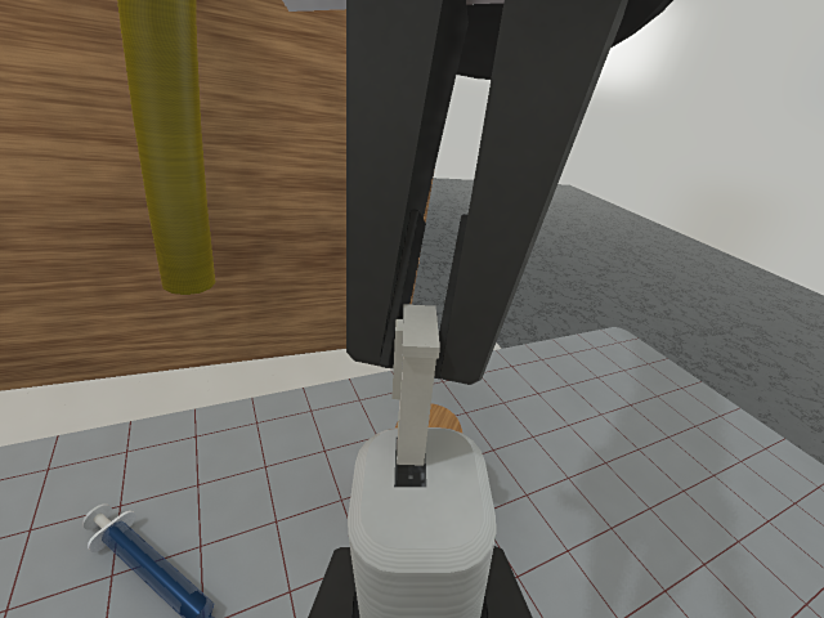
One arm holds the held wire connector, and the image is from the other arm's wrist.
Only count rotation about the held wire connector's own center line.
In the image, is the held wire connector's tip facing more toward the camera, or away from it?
away
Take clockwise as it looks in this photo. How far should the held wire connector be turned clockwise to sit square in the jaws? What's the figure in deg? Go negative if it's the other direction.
18
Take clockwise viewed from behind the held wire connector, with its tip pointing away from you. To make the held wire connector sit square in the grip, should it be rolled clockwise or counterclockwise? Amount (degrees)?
clockwise, 18°
